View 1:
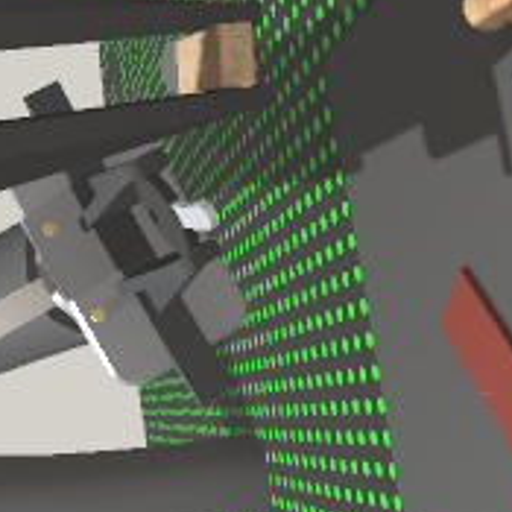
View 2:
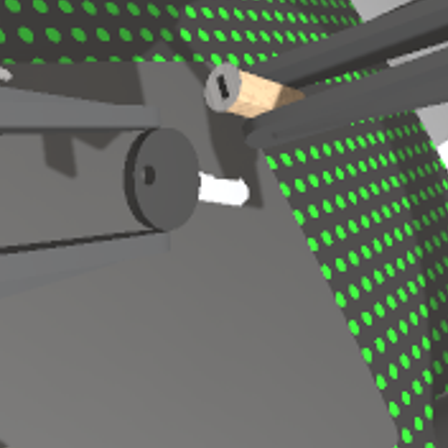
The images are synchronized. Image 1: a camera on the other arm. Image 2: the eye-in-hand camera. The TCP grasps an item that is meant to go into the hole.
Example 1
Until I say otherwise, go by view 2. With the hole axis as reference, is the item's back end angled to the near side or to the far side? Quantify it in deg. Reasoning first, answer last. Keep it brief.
Tip at [245, 193]
30 mm back along its center line: [159, 178]
If it were straight, that would be at [145, 174]
The difference has a component of 13.2 px to the near side
At about 3.24 px/mm, that's 13.2 / 3.24 = 4.1 mm
Its back end leans asin(4.1 / 30) = 8° that way, so its tip points to the far side
Answer: 8° to the near side

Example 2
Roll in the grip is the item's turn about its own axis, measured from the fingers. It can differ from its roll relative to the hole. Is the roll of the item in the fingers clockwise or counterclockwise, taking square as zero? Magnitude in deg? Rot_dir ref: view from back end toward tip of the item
2° clockwise

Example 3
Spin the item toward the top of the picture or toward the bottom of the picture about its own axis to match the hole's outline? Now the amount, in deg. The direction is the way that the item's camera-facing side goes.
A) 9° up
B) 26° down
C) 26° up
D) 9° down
C

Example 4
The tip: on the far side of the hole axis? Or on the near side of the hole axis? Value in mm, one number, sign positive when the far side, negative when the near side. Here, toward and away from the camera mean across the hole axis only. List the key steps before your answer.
View 2: tip at [245, 193], hole at [223, 87]
View 1: tip at [211, 213], hole at [191, 66]
Let g be the gap along the axis, d the offset away from view 2's camera, and s the offset downward in view 2
s ≈ 22.7 mm
In view 2 it looks -12.0 mm out along the axis: 0.72 g + 0.69 d - 0.06 s = -12.0
In view 1 it looks 3.9 mm out along the axis: 0.23 g - 0.86 d - 0.46 s = 3.9
Solving: g = 1.0 mm, d = -16.4 mm
Answer: -16.4
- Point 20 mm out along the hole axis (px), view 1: [170, 72]
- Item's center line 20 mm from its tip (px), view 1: [179, 213]
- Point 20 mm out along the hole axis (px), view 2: [162, 68]
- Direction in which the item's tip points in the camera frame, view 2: [0.69, 0.18, 0.70]
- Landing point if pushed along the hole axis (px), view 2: [247, 193]
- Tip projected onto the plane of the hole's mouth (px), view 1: [212, 214]

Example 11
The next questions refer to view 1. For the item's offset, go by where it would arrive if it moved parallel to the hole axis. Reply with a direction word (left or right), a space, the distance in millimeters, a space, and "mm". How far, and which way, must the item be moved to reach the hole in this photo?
left 4.1 mm

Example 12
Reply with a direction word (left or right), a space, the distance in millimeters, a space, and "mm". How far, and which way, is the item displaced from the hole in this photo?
right 4.1 mm
